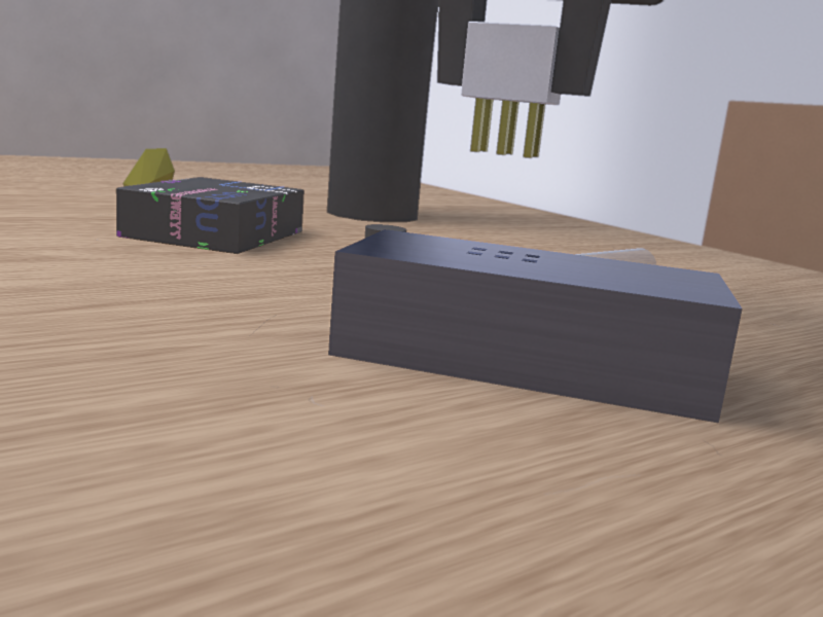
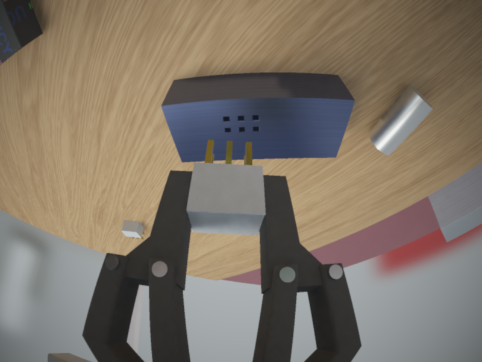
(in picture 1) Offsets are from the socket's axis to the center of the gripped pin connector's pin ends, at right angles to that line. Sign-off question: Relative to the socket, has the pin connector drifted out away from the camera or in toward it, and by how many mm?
Out away from the camera, 10 mm
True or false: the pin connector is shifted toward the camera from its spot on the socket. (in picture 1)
False
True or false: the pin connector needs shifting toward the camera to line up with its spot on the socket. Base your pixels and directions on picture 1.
True
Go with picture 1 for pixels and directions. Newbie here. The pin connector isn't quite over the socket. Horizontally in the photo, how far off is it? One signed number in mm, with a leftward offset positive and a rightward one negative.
+3 mm
